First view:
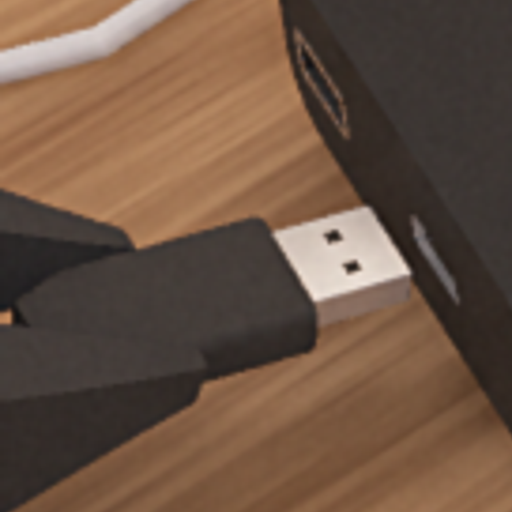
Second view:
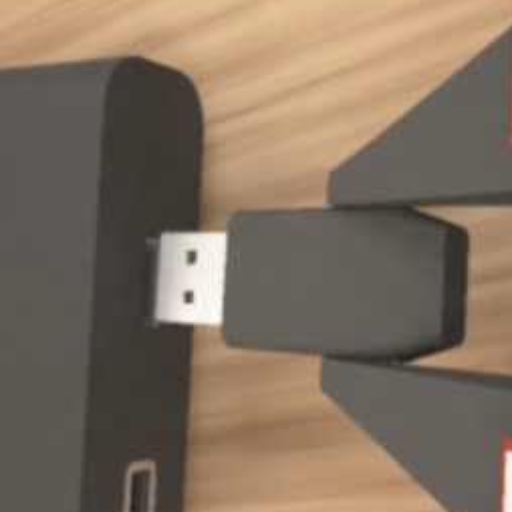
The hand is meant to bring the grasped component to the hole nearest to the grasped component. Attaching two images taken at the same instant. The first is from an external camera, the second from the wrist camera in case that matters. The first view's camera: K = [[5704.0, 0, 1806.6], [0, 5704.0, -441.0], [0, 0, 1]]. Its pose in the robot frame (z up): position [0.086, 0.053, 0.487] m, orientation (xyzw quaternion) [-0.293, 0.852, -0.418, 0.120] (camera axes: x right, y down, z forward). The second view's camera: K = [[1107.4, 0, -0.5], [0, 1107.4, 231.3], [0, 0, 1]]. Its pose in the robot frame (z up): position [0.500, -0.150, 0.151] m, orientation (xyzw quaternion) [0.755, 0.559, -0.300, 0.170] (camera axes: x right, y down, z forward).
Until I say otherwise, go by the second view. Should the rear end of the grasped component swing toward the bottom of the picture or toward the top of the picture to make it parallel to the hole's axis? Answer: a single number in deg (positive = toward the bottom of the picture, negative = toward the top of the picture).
1
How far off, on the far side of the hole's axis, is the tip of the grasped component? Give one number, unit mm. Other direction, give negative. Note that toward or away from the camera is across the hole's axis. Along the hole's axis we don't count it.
-4.1
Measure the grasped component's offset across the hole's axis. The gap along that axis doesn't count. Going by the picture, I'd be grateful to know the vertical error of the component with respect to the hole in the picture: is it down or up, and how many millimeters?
Up, 0.7 mm
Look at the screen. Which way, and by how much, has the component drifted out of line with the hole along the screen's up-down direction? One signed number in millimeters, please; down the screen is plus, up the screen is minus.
-0.7 mm
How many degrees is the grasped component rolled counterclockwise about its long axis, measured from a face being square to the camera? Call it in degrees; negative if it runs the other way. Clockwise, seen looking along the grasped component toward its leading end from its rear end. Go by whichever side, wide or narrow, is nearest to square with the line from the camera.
-4
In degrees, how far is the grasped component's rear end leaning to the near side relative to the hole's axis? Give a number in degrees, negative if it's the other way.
9
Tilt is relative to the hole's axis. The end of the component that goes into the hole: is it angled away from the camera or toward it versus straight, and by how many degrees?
Away from the camera, 9°
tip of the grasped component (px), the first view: (389, 252)
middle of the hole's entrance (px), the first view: (434, 257)
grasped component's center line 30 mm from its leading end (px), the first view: (131, 327)
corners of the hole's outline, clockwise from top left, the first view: (410, 209), (453, 276), (458, 305), (415, 239)
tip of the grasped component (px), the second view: (168, 278)
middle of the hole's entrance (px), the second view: (151, 282)
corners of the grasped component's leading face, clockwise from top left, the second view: (160, 232), (181, 236), (175, 322), (154, 320)
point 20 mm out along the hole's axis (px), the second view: (281, 289)
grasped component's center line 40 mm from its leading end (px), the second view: (448, 285)
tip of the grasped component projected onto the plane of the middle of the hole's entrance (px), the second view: (136, 276)
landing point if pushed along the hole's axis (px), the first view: (432, 235)
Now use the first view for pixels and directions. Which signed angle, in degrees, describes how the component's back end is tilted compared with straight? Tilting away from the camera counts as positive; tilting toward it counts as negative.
-7°
